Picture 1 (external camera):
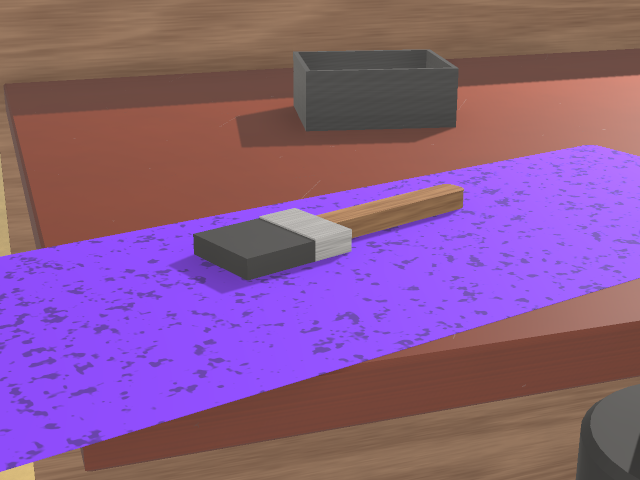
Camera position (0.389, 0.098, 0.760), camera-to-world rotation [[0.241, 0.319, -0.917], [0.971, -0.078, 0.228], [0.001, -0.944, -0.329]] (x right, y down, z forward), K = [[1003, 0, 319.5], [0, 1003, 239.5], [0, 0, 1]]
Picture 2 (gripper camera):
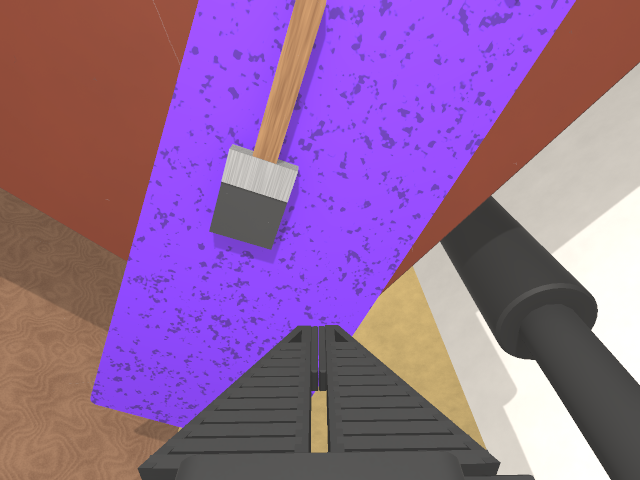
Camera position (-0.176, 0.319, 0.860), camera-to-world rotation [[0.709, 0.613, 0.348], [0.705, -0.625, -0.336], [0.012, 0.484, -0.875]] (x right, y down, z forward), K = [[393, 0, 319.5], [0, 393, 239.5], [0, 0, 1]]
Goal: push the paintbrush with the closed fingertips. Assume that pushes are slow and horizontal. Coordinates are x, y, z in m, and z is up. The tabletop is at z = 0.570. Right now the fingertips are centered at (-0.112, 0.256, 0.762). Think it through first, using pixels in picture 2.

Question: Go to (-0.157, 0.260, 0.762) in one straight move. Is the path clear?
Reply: Path of the gripper's tip: (318, 335) to (216, 245)
Height above the table: 0.192 m to 0.192 m
Nothing is in the way.
Answer: Yes.
